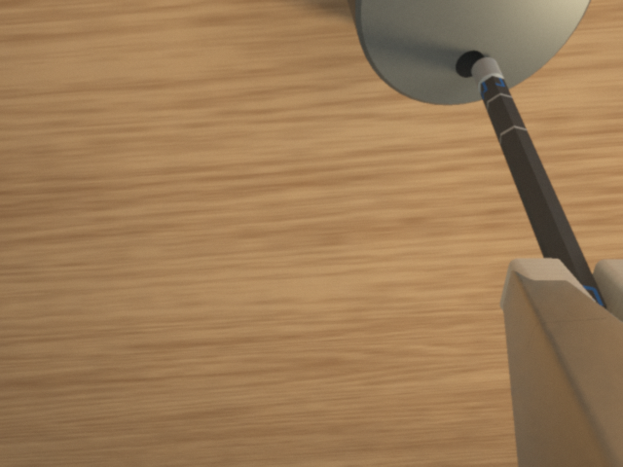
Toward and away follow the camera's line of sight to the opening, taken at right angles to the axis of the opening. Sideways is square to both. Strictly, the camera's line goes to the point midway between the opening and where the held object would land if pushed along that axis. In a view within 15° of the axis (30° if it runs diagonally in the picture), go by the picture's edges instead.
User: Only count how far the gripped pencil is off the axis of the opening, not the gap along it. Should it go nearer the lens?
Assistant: Yes
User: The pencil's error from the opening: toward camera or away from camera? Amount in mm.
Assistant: Away from camera, 3 mm.
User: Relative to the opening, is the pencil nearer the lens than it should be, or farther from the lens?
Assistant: Farther
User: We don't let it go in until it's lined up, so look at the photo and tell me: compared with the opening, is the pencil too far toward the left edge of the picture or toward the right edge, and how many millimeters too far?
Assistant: Toward the right edge, 3 mm
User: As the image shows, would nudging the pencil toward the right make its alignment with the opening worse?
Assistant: Yes
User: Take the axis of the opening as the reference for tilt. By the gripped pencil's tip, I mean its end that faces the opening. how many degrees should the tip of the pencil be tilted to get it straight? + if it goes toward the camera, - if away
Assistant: -2°
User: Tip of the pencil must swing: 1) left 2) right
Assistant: 1
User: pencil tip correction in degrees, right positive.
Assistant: -5
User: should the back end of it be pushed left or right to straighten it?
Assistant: right
